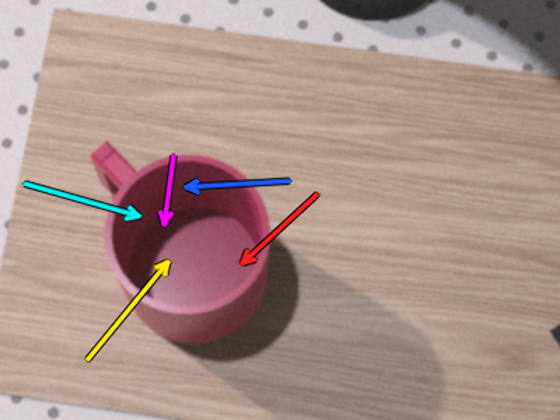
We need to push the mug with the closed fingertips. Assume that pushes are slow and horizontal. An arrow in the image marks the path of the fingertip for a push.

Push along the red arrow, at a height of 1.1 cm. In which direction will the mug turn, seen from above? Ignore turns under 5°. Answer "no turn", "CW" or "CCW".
CW
